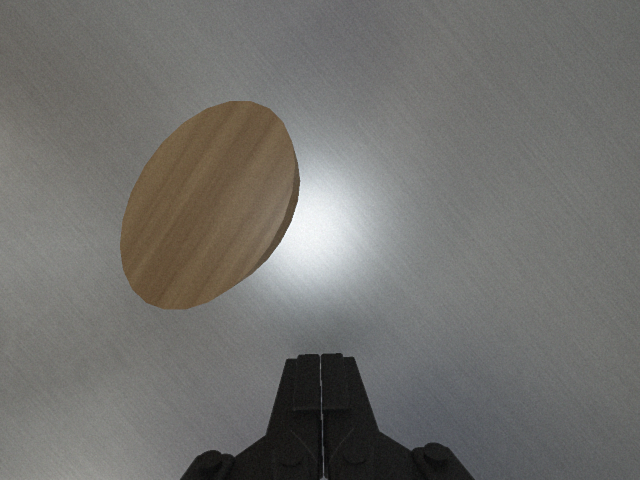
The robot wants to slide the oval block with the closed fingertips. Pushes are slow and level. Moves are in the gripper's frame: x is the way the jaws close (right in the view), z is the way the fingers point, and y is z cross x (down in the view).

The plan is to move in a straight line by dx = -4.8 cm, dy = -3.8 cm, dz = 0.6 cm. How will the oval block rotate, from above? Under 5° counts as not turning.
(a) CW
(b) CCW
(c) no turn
a

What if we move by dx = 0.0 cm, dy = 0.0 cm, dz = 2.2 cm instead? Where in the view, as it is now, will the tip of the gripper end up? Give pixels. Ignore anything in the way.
(319, 349)

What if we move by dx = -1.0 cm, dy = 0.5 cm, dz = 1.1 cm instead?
(291, 378)

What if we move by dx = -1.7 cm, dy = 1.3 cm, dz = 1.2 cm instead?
(272, 400)

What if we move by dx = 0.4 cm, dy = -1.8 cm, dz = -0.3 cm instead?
(334, 331)

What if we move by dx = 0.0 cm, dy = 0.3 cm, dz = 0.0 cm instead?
(321, 392)
